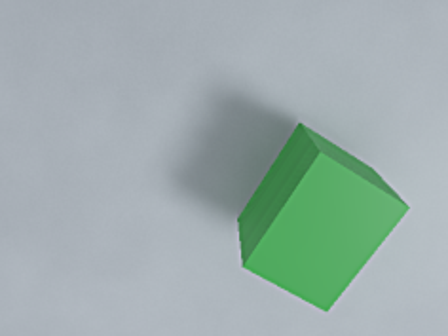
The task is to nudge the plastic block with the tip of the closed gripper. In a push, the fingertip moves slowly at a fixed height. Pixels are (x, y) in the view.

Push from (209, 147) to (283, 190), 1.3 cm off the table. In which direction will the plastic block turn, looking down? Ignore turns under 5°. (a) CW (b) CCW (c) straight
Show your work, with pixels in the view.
In the view, it goes mostly right.
The center of mass is at (312, 214). Projected to the push's height, it's at (309, 206).
The push's line passes through the center of mass.
Pushing right, through the center of mass, slides it with almost no turn.
Answer: c
